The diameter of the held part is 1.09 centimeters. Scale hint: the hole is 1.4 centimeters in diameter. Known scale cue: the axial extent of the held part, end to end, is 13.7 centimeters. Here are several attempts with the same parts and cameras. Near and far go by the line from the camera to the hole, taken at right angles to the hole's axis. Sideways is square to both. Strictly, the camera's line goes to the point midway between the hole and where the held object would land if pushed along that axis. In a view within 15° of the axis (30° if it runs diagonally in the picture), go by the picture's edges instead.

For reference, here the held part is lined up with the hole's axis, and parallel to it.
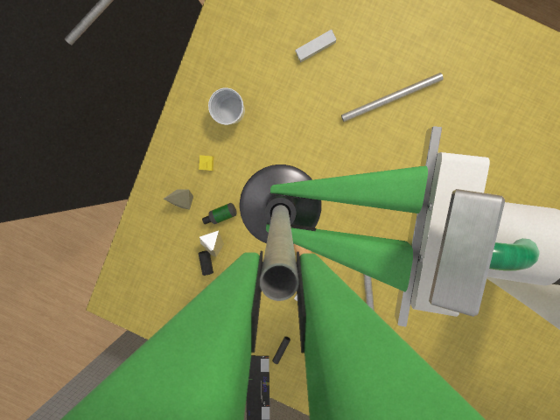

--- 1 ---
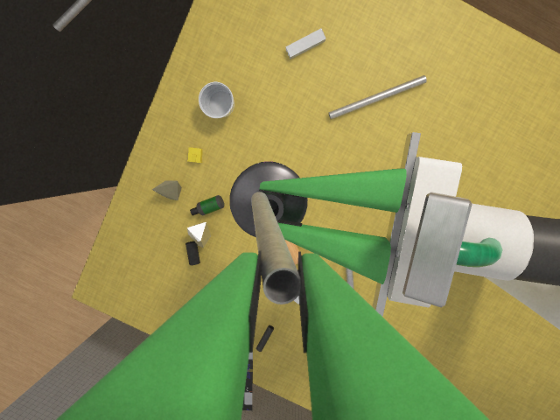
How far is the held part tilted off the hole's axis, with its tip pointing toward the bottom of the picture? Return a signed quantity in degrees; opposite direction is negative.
-2.7
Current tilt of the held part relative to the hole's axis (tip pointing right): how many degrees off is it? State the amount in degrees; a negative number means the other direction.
-4.0
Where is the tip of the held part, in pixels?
x=259, y=200
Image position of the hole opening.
x=269, y=209
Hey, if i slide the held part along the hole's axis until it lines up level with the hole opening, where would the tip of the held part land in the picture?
x=259, y=197
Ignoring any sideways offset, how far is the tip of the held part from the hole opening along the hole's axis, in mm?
Unclear from nearly end-on: roughly 0 to 20 mm. A look from the side would help.

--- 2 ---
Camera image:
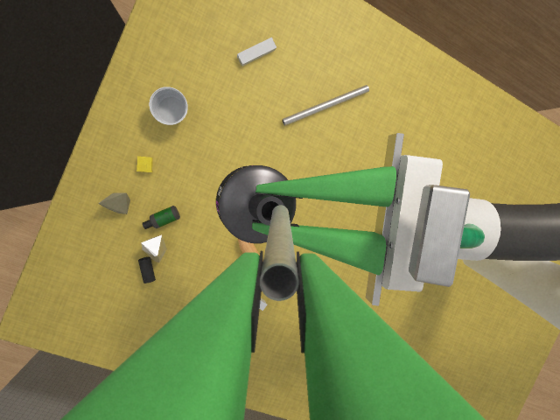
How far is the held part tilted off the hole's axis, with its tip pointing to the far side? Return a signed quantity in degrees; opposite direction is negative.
14.0
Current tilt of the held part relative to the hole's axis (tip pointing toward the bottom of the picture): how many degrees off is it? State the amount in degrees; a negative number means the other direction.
-7.4
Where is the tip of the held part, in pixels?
x=280, y=213
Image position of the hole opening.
x=271, y=211
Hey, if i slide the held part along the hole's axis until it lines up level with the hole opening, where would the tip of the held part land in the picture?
x=274, y=210
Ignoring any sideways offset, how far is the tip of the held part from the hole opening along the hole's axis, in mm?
Unclear at this size: roughly 0 to 20 mm. A closer look would settle it.

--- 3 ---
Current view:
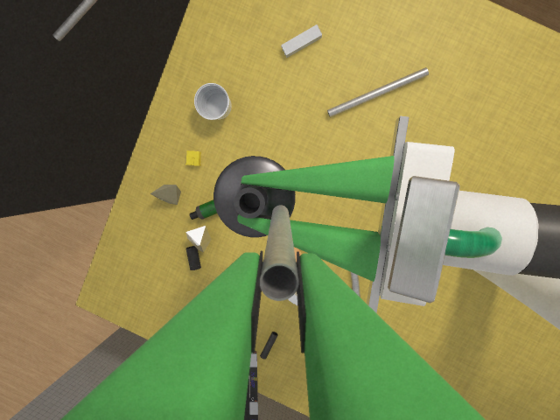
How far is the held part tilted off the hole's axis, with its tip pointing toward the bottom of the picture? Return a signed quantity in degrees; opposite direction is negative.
0.0
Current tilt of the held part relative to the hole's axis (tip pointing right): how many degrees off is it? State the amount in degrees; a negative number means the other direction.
-0.4
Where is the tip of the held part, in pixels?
x=280, y=213
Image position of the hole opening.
x=249, y=203
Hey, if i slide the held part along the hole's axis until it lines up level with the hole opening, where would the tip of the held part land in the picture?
x=280, y=212
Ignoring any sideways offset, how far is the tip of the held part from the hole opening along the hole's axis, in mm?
Unclear from nearly end-on: roughly 0 to 7 mm. A look from the side would help.

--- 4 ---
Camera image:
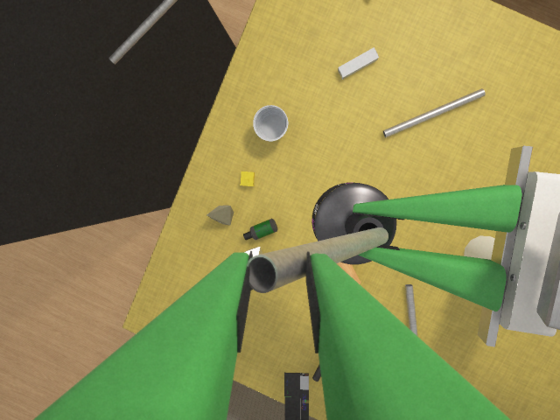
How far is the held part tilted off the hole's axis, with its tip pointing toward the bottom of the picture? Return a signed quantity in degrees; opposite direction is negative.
4.2
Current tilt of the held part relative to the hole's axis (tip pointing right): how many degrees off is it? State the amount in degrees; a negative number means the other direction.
29.5
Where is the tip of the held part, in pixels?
x=379, y=236
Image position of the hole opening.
x=368, y=232
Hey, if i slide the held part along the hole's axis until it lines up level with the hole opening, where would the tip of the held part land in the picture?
x=374, y=232
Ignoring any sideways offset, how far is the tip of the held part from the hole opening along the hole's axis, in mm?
13.0 mm

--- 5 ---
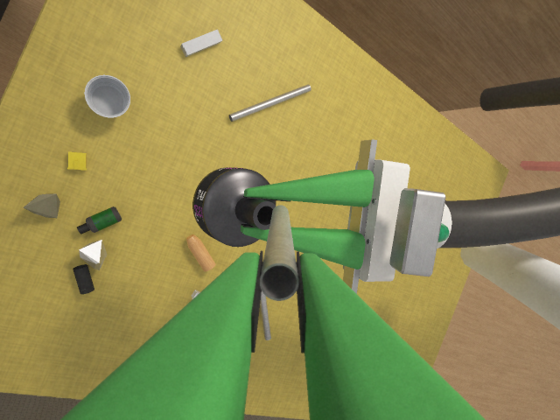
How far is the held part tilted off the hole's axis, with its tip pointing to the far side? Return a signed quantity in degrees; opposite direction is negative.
30.2
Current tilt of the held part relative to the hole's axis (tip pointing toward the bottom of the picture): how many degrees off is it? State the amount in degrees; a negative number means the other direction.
-8.3
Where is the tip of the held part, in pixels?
x=280, y=213
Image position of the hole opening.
x=266, y=215
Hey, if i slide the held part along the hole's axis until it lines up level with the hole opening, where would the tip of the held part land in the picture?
x=266, y=209
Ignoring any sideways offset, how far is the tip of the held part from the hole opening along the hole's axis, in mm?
20.0 mm

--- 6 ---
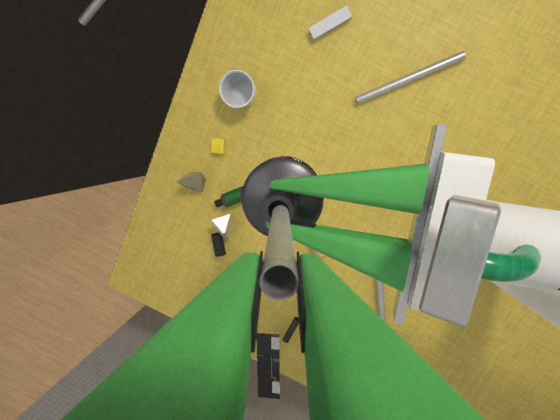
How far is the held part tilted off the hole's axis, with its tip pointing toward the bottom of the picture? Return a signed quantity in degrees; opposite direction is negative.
4.5
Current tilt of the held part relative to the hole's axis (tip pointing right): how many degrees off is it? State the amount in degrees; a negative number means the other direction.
-3.8
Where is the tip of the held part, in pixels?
x=280, y=213
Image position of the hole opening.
x=278, y=210
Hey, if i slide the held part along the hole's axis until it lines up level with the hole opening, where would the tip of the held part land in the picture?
x=280, y=213
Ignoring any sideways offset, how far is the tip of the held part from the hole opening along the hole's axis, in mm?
Unclear from nearly end-on: roughly 0 to 5 mm. A look from the side would help.
